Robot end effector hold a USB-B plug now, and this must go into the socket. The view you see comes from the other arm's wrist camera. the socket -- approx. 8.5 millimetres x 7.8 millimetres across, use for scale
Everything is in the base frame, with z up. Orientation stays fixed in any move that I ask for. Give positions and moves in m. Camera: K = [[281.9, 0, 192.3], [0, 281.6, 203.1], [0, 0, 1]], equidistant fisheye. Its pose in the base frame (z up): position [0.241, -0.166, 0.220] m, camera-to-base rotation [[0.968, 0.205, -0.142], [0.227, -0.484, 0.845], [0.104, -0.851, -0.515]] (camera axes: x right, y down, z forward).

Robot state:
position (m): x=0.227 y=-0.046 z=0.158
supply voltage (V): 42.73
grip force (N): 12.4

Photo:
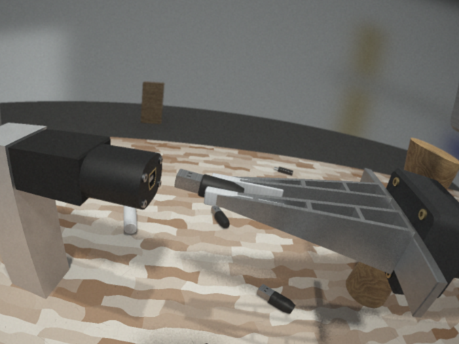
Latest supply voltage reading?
42.73 V
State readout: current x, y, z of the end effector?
x=0.227 y=-0.046 z=0.158
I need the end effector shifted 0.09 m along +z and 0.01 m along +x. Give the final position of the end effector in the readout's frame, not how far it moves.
x=0.237 y=-0.046 z=0.248
